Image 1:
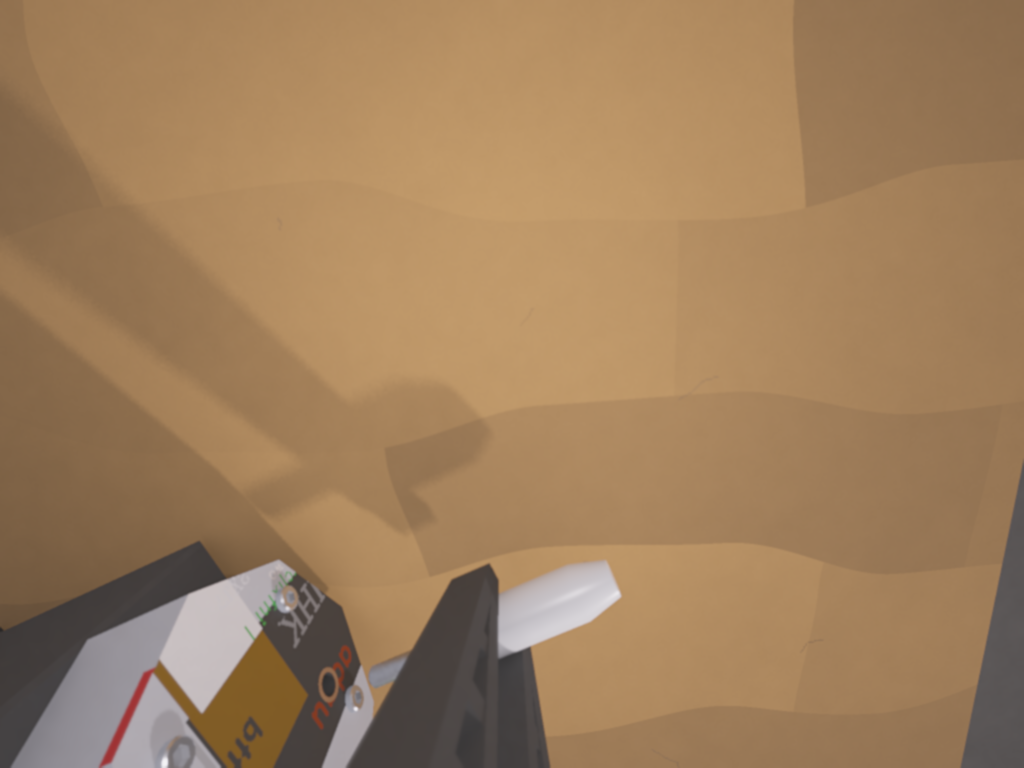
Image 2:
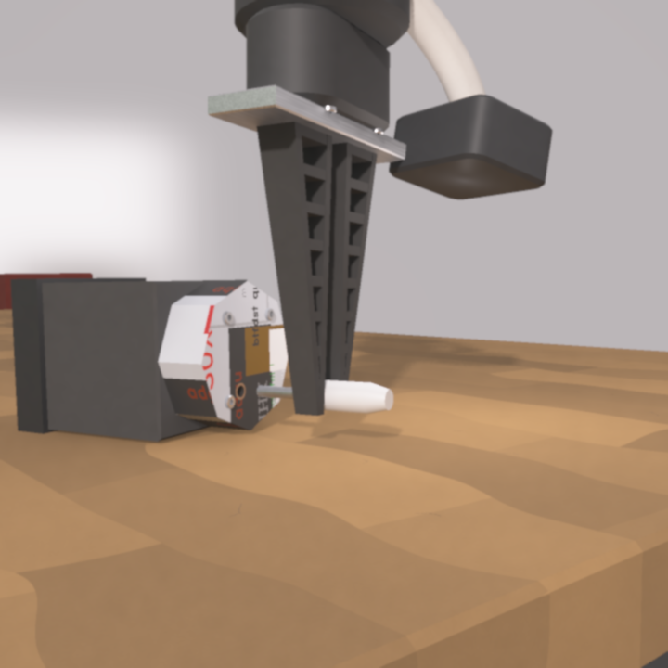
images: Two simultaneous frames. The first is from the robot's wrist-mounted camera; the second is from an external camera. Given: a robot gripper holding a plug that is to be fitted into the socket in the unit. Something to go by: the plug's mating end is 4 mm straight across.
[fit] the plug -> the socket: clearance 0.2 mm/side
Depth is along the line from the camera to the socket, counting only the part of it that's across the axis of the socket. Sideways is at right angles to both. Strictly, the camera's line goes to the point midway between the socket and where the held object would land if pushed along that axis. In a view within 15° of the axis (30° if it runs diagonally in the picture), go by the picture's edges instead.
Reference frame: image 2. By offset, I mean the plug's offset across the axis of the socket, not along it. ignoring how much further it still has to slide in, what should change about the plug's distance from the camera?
make it farther
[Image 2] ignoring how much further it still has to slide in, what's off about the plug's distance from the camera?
it's too close
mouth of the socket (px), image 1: [328, 684]
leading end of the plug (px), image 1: [372, 677]
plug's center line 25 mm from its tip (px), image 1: [486, 630]
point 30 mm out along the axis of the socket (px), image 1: [462, 628]
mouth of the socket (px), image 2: [240, 391]
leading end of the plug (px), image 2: [258, 391]
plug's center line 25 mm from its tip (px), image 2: [319, 395]
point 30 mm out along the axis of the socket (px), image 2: [310, 396]
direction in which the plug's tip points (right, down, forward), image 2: [-0.87, -0.02, 0.48]
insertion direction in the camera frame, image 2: [-0.87, -0.02, 0.48]
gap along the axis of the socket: 9.3 mm
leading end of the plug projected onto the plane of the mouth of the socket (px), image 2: [237, 389]
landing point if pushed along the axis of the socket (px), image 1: [331, 694]
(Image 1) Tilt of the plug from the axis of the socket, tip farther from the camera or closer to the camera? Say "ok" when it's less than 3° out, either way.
ok
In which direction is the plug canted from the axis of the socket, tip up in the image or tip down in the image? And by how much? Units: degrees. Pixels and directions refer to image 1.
0°
